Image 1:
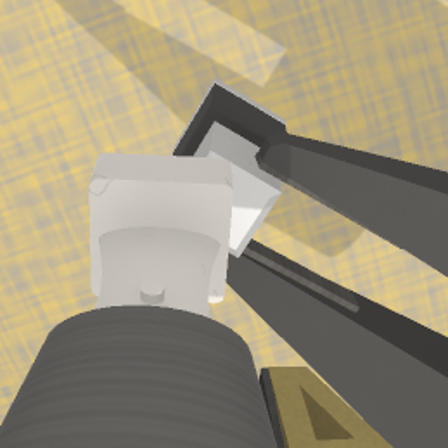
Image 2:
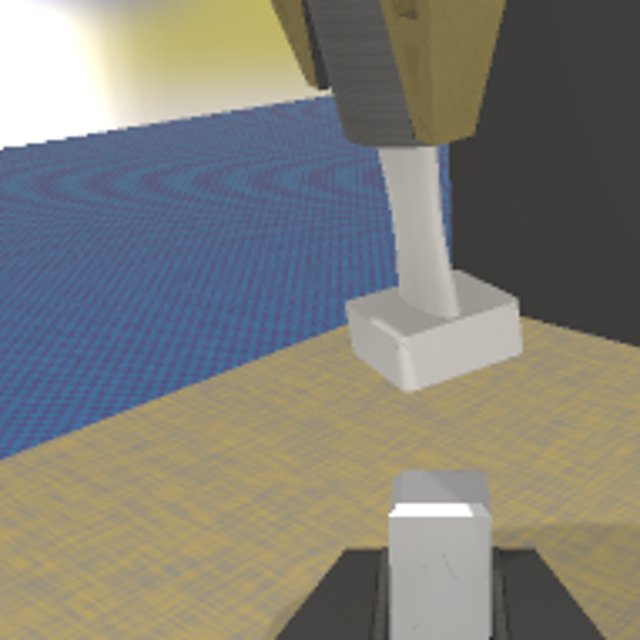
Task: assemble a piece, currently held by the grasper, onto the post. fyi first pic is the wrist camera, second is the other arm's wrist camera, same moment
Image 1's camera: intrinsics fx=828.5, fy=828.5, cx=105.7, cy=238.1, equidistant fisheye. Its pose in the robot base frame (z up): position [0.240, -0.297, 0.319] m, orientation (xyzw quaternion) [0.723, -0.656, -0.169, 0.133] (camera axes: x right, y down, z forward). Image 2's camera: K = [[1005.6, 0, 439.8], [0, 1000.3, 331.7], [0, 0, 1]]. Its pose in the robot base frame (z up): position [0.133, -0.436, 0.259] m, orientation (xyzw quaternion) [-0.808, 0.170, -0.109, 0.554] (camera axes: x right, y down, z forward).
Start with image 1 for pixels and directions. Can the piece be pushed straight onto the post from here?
Not yet. Swing the piece's tail end 4° left and 10° towards the camera, pivoting on its leading end. Twist it 27° clockwise, as seen from its tail end. Shift the piece 10 mm right and 3 mm away from the camera. Then slide it straight on.
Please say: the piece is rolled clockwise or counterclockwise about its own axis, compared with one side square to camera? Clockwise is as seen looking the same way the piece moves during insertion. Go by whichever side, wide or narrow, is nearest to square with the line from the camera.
counterclockwise
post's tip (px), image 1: (224, 208)
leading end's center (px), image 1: (162, 213)
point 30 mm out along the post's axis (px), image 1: (219, 274)
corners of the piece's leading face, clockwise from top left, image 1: (96, 151), (232, 158), (223, 272), (97, 265)
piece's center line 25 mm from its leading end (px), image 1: (152, 307)
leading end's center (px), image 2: (436, 353)
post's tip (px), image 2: (440, 486)
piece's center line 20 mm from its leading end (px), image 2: (418, 232)
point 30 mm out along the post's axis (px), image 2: (440, 294)
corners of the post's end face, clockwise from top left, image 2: (403, 470), (477, 470), (480, 502), (400, 502)
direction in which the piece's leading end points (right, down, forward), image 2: [0.13, 0.92, 0.38]
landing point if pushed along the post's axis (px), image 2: (436, 459)
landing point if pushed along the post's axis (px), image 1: (171, 180)
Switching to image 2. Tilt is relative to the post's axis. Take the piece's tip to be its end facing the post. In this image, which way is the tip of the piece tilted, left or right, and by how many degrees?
Right, 8 degrees
